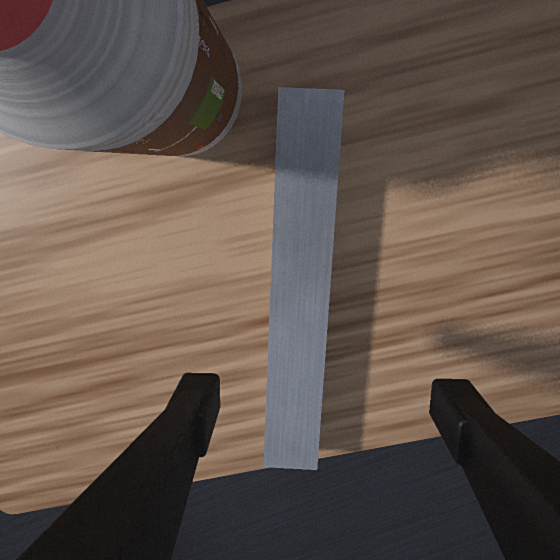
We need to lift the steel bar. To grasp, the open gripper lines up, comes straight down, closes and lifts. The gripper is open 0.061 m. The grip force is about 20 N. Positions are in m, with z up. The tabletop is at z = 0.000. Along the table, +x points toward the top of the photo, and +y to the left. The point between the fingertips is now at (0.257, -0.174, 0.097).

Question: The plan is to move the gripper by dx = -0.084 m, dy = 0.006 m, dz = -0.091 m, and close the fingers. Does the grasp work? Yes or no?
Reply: No

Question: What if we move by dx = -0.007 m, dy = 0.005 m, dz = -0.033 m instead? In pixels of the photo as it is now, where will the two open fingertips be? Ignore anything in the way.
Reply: (221, 367) and (389, 371)

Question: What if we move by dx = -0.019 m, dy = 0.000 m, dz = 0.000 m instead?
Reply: (222, 447) and (425, 453)
